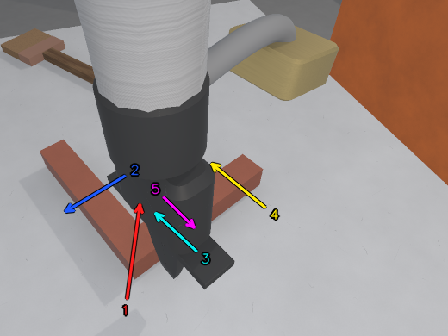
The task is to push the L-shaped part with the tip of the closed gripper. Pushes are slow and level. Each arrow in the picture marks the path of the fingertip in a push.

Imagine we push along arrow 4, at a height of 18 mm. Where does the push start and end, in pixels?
From [264, 207] to [211, 164]

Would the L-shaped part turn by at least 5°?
Yes.
